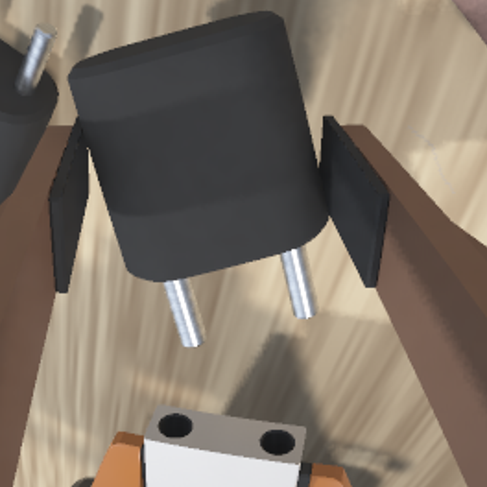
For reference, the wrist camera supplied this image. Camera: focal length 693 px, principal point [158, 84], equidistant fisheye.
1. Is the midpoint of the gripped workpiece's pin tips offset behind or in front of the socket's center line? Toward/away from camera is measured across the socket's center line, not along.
Behind
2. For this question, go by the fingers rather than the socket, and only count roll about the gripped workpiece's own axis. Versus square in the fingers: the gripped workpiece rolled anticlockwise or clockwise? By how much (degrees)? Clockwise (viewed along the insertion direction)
Clockwise, 1°
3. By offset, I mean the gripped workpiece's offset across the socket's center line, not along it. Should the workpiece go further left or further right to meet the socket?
left
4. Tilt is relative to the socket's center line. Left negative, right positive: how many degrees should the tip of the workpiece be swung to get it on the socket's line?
-16°
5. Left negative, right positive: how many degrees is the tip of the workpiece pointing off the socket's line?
16°
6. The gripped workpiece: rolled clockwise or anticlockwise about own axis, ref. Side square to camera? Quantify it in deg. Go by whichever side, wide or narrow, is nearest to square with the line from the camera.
Clockwise, 2°
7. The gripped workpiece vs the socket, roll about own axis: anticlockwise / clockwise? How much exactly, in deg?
Anticlockwise, 16°
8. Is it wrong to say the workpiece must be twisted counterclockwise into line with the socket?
Yes
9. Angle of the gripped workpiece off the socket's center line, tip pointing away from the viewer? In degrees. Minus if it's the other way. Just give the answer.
-8
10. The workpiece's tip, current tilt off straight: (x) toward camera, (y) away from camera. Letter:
x
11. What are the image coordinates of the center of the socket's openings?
[226, 434]
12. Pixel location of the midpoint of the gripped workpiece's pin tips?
[250, 328]
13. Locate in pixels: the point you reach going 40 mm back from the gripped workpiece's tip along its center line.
[188, 97]
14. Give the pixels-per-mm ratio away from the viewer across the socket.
3.9
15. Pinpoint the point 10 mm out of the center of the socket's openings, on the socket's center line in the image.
[228, 397]
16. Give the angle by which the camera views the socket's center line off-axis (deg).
42°
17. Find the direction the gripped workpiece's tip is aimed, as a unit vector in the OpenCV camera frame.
[0.27, 0.95, 0.16]
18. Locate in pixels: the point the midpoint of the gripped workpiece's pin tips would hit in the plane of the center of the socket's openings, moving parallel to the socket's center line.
[243, 427]
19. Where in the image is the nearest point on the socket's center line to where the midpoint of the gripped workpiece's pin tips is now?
[231, 335]
